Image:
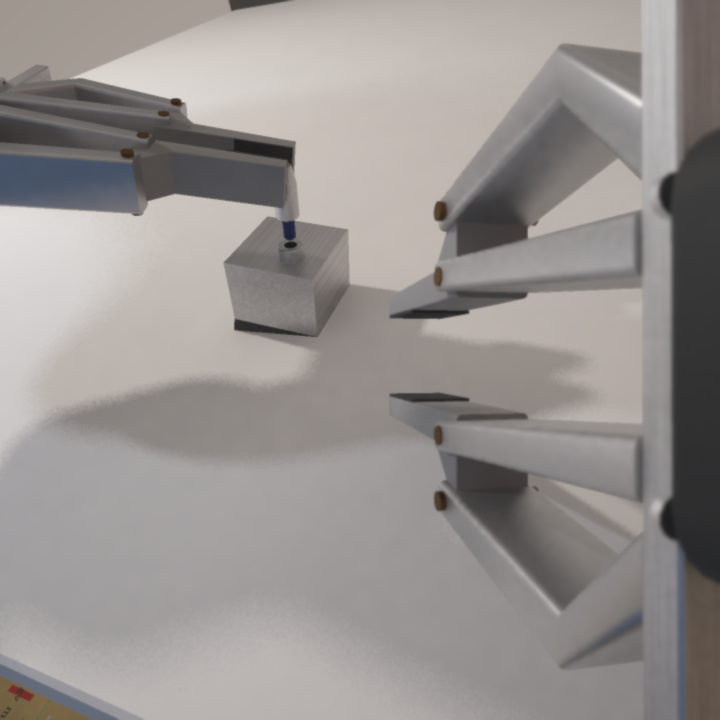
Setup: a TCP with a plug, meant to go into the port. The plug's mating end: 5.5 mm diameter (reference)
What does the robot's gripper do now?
It's lined up and straight, so slide it straight in.
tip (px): [290, 238]
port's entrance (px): [290, 244]
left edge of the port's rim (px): [283, 245]
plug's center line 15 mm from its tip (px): [286, 206]
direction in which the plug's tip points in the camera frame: [0.02, 0.74, 0.67]
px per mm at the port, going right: 2.3
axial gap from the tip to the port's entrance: 0.34 cm
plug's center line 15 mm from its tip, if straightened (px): [286, 206]
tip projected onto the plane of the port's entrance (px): [290, 244]
